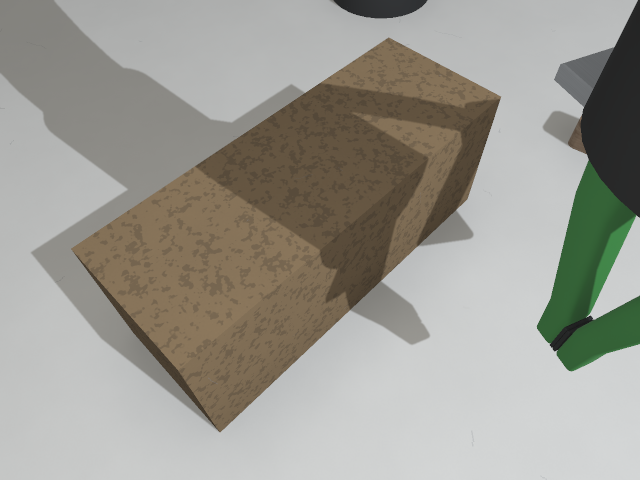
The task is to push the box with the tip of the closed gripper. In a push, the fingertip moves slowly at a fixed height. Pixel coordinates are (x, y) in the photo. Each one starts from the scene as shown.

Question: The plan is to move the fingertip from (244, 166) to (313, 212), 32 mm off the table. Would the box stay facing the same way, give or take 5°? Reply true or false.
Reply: false

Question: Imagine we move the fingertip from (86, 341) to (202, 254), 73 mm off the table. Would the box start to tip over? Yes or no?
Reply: No
